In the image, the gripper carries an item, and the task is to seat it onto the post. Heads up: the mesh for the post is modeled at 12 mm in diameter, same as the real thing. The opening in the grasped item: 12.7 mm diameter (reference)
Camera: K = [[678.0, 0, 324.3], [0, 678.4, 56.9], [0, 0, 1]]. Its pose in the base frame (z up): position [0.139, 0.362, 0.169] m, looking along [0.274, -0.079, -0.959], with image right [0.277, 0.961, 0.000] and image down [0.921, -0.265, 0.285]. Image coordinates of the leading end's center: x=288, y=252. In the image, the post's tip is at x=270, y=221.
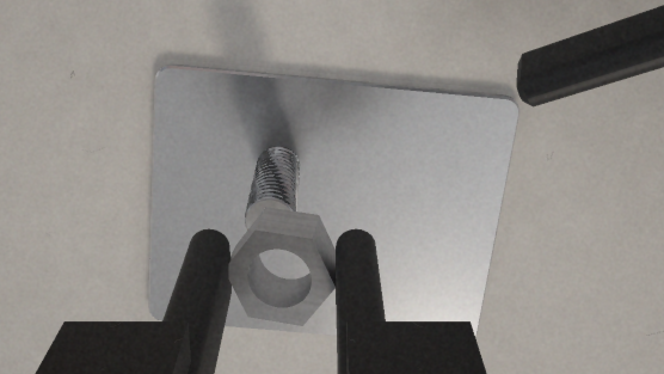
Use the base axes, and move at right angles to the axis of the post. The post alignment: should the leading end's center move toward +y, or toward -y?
-y
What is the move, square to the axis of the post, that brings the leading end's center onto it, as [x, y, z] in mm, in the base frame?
[-1.2, -4.7, 0.0]
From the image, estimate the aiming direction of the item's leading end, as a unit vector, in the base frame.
[0.08, 0.11, -0.99]
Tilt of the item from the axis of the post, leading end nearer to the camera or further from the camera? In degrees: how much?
Further, 2.0°
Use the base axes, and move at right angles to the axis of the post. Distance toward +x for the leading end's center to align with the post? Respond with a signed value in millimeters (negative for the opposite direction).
-1.2
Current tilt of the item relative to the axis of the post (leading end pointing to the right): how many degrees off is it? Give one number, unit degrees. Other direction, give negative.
7.4
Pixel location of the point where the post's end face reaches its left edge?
x=244, y=218
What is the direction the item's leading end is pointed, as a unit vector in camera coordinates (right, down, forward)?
[0.12, -0.23, 0.96]
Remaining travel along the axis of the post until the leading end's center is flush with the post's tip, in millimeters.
12.4 mm
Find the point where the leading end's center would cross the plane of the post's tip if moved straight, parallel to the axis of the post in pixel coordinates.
x=291, y=221
